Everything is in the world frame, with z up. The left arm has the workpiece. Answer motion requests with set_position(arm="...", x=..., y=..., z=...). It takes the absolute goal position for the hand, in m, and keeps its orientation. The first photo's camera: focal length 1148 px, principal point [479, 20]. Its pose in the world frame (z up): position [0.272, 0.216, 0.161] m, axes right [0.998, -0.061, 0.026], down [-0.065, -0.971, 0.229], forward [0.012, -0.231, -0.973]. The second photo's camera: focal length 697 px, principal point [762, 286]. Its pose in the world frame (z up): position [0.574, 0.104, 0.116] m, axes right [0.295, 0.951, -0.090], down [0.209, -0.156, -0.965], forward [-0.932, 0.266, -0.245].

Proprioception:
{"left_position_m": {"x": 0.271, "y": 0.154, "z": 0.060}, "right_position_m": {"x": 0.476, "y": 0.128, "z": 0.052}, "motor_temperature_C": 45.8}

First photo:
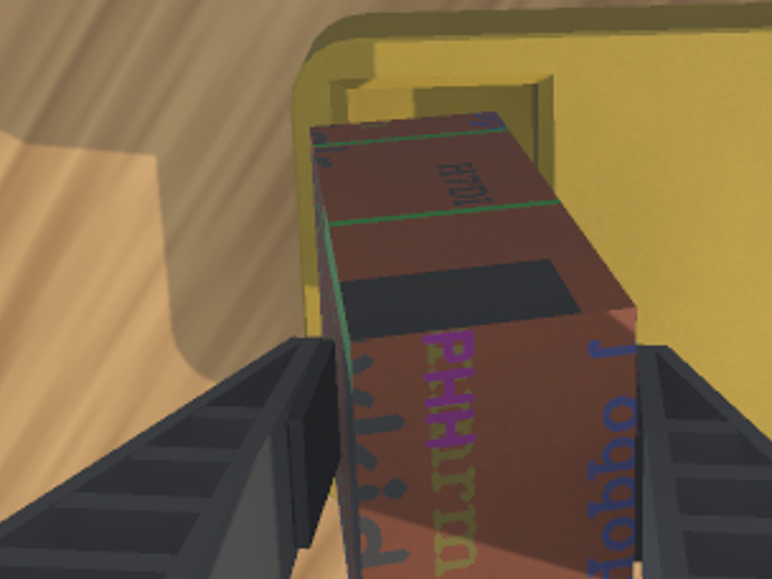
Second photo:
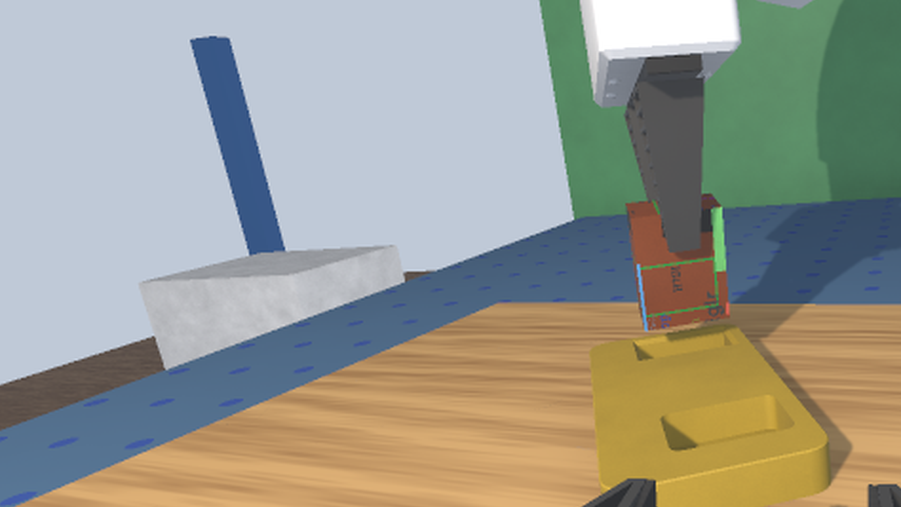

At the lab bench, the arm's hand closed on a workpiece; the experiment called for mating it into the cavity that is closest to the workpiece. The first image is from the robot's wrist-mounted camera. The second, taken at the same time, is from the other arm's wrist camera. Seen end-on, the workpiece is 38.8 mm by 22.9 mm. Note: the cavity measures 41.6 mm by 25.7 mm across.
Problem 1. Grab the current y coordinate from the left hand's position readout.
0.154 m

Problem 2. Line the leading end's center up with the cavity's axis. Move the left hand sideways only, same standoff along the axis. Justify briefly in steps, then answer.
Now at {"x": 0.271, "y": 0.154, "z": 0.060}
Move by {"x": 0.004, "y": -0.002, "z": 0.000}
x: 0.271 + 0.004 = 0.275
y: 0.154 - 0.002 = 0.152
z: 0.060 + 0.000 = 0.060
=> set_position(arm="left", x=0.275, y=0.152, z=0.060)
